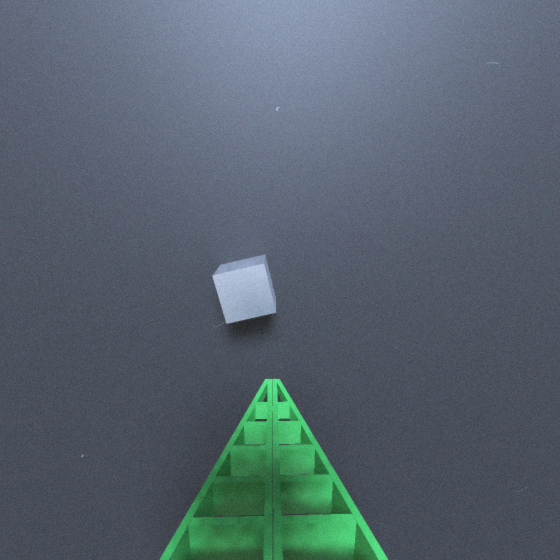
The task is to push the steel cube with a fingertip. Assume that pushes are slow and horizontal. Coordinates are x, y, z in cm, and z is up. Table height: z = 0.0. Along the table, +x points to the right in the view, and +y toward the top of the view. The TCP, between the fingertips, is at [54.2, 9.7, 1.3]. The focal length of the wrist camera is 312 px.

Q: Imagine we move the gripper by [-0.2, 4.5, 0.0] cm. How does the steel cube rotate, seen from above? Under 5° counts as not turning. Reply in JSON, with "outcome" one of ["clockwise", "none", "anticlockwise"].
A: {"outcome": "anticlockwise"}

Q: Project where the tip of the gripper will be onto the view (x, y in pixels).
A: [268, 296]

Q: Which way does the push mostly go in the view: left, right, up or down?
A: up

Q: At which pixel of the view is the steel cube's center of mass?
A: [246, 287]

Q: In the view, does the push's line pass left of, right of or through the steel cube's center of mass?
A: Right of it

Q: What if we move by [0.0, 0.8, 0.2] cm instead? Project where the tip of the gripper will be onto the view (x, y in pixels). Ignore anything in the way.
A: [272, 371]
